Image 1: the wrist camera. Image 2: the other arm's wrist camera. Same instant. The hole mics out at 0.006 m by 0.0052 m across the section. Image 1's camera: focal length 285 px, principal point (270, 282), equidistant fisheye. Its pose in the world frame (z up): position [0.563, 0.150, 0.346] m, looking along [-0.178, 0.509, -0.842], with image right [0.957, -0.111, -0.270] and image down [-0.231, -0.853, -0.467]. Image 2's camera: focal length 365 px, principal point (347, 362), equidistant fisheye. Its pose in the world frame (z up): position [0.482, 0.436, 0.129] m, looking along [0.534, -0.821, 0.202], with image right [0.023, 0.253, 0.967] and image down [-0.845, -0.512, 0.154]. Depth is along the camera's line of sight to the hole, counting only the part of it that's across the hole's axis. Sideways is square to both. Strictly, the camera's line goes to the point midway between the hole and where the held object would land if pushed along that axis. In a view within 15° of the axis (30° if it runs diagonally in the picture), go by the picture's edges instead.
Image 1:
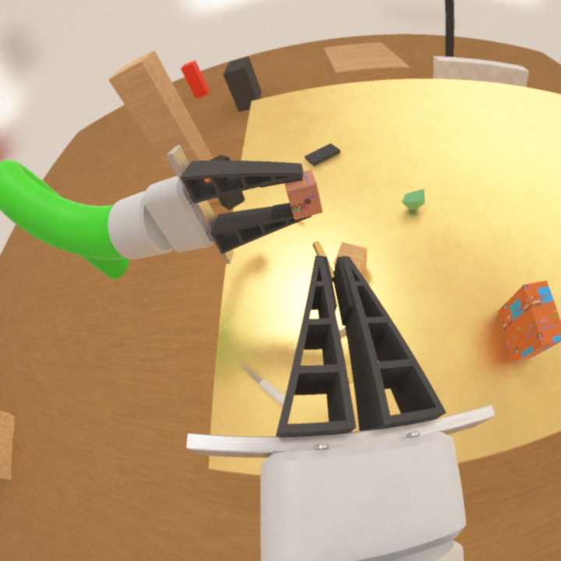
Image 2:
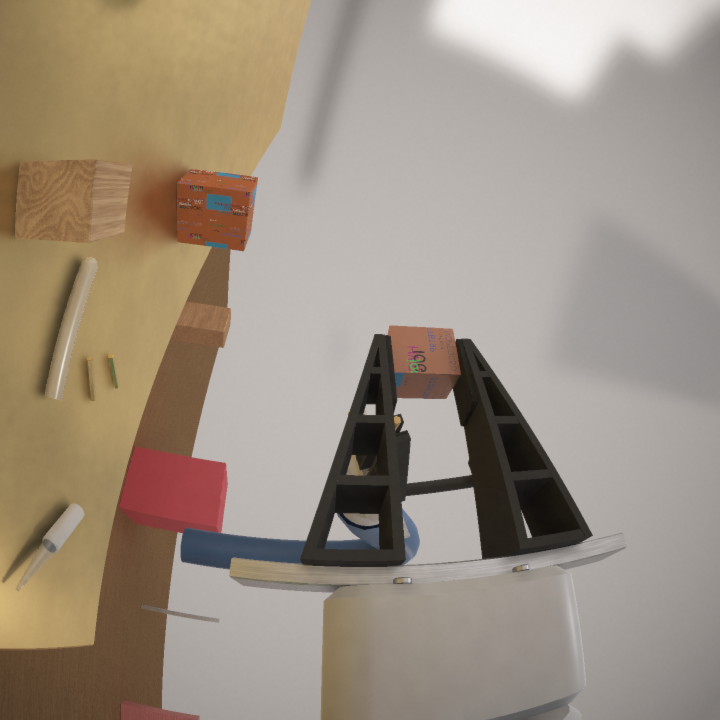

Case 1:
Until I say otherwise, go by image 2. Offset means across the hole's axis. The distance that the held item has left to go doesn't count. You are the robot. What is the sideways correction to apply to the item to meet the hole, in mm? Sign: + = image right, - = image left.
-1.2 mm
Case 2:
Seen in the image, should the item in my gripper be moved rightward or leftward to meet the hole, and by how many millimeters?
Leftward, 1.2 mm
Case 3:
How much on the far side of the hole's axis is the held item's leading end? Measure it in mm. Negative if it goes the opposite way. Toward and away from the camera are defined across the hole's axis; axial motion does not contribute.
-2.0
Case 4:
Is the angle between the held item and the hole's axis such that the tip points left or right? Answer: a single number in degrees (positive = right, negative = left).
3
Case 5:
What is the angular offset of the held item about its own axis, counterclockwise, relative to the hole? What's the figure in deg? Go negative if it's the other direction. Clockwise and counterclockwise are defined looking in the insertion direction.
-4
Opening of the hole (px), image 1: (307, 202)
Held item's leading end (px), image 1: (316, 243)
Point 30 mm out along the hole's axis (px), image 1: (314, 225)
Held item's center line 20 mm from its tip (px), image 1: (325, 265)
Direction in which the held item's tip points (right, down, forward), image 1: [-0.16, -0.71, 0.69]
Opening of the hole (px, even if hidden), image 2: (412, 373)
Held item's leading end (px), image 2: (396, 420)
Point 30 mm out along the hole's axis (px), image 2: (401, 402)
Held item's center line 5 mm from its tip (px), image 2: (395, 422)
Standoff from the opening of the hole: 48.8 mm
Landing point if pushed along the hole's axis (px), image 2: (413, 378)
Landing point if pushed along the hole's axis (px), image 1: (304, 202)
